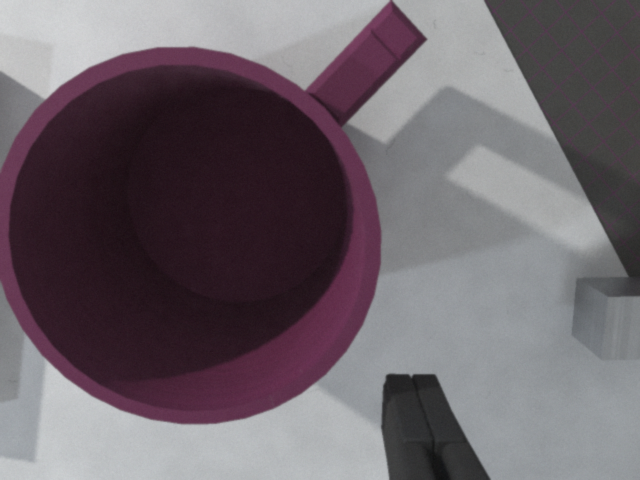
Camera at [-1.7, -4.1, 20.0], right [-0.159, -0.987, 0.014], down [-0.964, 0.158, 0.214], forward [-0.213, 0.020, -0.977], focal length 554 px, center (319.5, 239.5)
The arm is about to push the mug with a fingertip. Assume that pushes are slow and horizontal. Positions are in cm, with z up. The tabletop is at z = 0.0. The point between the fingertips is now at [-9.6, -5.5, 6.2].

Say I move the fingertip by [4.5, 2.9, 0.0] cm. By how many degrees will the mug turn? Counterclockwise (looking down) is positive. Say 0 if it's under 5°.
0

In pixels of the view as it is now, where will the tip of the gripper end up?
[274, 266]

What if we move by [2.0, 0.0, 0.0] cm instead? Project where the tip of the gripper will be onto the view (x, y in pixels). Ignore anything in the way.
[400, 338]

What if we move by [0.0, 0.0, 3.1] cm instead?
[433, 476]

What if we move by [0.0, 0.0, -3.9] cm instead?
[389, 347]

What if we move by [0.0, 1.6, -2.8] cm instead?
[346, 368]
